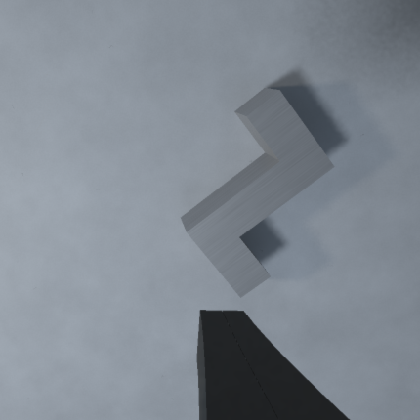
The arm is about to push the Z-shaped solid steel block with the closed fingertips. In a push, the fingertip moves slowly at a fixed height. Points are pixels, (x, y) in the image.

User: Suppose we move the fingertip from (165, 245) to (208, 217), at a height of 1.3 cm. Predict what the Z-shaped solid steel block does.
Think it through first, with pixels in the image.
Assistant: In the image, it goes mostly right.
The center of mass is at (252, 193).
The push's line passes through the center of mass.
Pushing right, through the center of mass, slides it with almost no turn.
Answer: It slides along with almost no turn.
